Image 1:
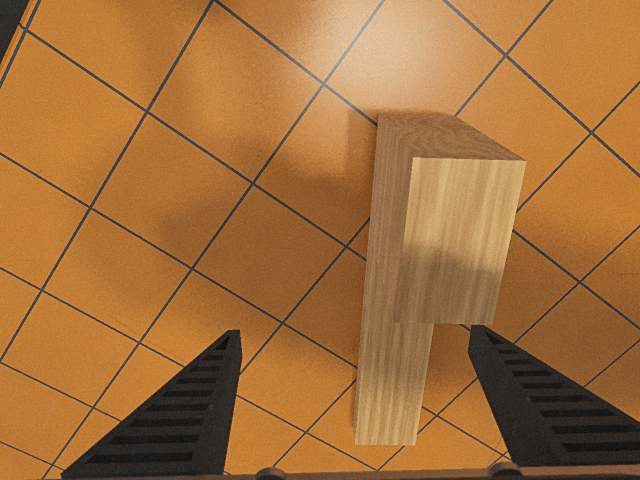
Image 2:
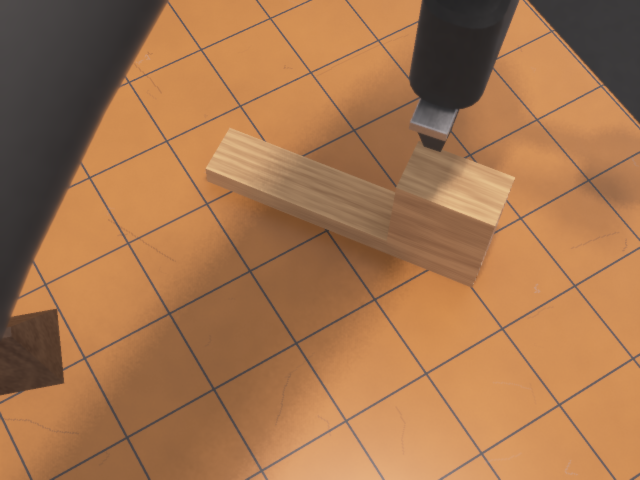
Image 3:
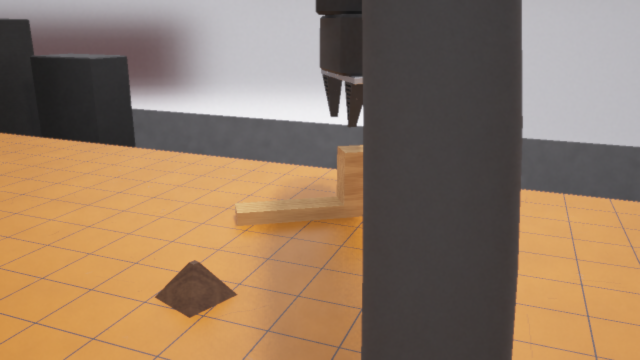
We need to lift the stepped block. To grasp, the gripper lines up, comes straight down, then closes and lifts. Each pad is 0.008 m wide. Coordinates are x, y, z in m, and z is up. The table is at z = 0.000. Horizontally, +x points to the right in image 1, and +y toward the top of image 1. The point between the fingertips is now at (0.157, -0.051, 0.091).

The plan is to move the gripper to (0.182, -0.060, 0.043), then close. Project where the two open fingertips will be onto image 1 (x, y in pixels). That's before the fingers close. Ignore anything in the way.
(335, 279) and (498, 276)

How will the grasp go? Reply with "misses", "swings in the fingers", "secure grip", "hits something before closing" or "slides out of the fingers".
secure grip
